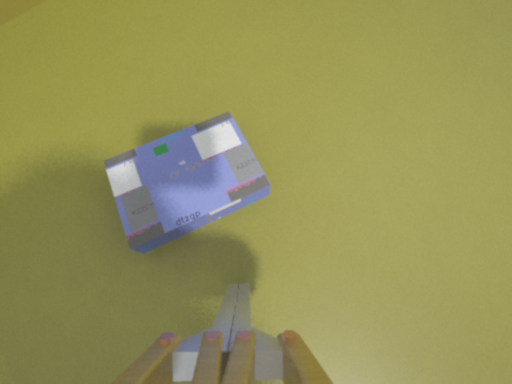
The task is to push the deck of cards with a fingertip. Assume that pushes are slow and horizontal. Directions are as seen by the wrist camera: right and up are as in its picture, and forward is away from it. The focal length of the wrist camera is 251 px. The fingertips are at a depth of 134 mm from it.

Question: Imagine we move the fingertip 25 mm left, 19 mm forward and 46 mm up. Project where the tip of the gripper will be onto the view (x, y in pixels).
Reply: (200, 203)

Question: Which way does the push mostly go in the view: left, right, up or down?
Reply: up

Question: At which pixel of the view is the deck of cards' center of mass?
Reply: (188, 178)

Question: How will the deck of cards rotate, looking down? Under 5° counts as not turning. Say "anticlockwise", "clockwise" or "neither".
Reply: neither
